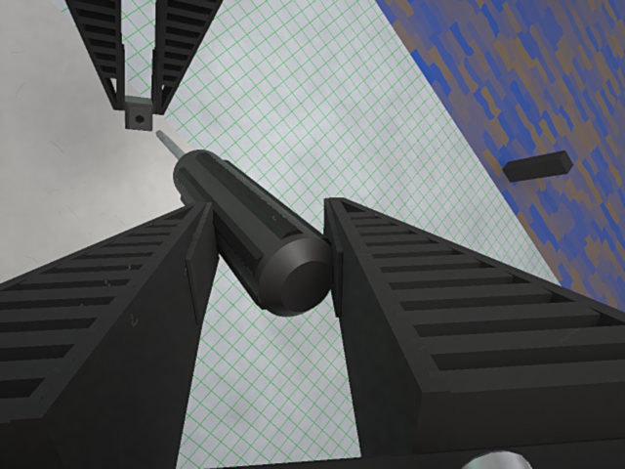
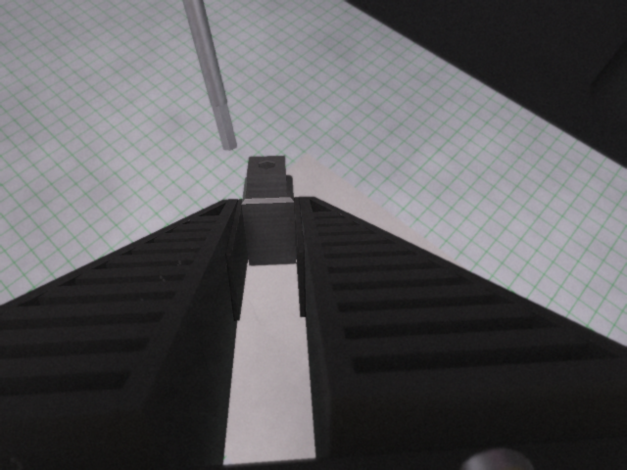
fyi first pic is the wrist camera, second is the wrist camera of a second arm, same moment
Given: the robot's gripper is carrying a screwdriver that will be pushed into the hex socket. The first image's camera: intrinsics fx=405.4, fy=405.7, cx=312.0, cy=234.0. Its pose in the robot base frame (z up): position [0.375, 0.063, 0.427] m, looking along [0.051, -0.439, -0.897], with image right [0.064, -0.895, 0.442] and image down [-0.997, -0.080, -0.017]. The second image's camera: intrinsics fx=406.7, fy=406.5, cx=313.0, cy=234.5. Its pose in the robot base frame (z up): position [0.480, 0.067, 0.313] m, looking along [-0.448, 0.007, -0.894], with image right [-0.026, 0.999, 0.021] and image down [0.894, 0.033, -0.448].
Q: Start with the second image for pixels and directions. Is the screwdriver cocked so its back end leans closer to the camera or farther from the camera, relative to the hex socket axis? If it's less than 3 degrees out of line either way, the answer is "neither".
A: neither

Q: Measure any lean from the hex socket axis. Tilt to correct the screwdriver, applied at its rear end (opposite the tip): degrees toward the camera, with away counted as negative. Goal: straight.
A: -1.7°

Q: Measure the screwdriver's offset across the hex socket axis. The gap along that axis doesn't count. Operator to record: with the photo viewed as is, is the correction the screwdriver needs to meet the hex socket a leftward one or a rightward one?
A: Rightward

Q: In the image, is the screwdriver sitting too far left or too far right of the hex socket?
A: Left

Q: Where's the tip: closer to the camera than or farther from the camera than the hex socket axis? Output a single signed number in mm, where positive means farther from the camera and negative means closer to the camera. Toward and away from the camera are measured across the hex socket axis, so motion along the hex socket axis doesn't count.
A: 5

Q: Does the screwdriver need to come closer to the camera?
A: Yes.

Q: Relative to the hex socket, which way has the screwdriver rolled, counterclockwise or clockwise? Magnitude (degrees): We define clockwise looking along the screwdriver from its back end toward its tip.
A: Unclear from this view: probably between 1.0 degrees clockwise and 27.0 degrees counterclockwise. I'd look again from closer, or from another side.

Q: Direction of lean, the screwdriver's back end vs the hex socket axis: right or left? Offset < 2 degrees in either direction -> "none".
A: left

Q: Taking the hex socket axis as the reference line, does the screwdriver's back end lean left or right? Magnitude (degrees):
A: left, 6.4 degrees
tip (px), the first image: (159, 133)
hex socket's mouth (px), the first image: (139, 119)
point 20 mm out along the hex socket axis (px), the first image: (142, 130)
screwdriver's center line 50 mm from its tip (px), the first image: (189, 164)
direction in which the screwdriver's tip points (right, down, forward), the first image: [-0.49, -0.40, 0.77]
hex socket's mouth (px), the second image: (266, 164)
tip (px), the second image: (230, 147)
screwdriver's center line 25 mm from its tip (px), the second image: (198, 22)
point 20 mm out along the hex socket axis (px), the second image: (259, 66)
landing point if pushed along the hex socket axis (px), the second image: (231, 156)
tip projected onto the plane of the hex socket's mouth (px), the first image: (159, 132)

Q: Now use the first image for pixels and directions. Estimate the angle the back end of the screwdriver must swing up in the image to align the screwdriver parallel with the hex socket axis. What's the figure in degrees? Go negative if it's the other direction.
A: -1.0
